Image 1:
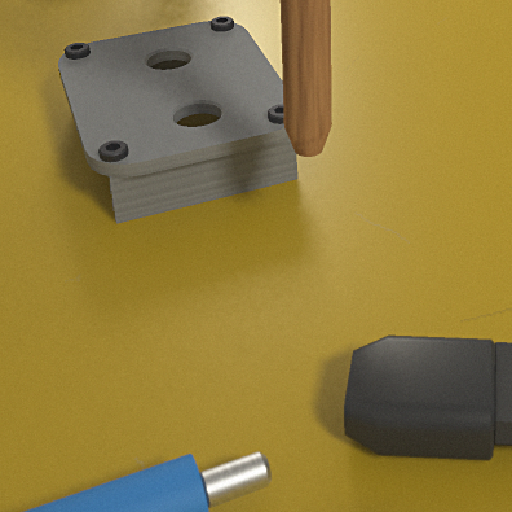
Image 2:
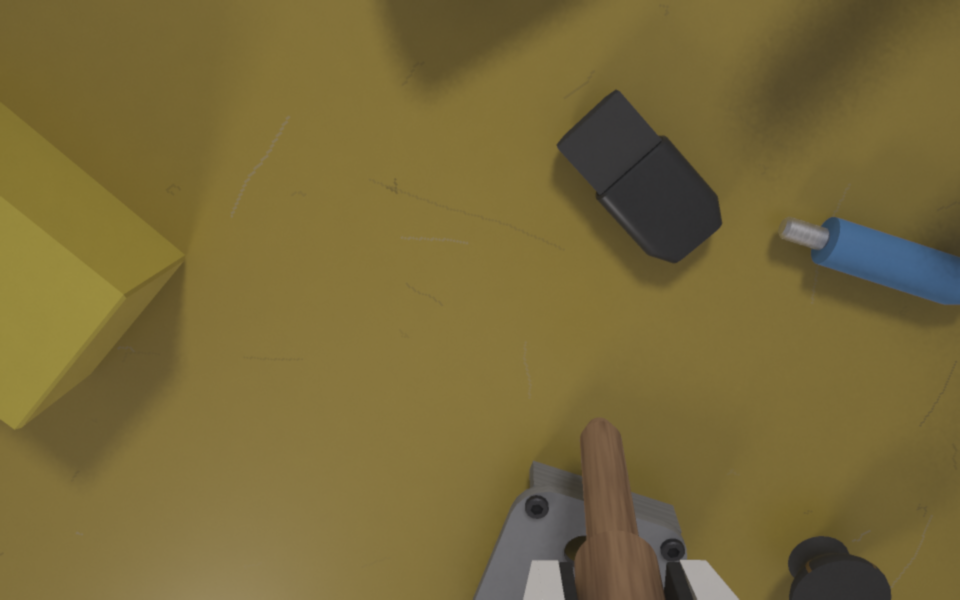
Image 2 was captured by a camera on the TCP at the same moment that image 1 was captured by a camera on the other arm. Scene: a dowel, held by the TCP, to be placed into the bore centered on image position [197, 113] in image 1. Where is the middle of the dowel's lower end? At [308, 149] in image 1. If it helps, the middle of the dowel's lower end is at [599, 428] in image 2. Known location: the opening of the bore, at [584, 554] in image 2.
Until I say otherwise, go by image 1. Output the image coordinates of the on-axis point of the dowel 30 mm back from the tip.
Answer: [305, 13]
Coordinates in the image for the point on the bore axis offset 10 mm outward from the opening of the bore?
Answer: [193, 75]
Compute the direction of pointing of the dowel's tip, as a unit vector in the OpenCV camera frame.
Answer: [-0.03, 0.91, 0.41]
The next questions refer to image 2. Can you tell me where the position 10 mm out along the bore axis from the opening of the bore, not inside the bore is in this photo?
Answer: [588, 579]
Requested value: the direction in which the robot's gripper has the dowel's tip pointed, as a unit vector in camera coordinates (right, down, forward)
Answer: [0.09, -0.33, 0.94]
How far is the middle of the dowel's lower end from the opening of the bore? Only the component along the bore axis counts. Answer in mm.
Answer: 10.6 mm
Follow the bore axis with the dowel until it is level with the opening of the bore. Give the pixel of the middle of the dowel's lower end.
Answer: [594, 407]
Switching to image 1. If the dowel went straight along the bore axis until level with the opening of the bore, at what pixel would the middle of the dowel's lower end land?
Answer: [311, 193]
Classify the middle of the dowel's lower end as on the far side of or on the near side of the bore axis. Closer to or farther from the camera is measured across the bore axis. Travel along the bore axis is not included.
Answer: Near side
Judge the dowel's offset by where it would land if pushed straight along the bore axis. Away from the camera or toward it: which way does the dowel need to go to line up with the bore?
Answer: away
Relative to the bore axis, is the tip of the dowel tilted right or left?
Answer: Left
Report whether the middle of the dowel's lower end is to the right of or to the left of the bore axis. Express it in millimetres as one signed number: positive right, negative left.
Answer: 23.1
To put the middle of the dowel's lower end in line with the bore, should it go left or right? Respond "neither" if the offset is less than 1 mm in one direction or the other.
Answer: Left
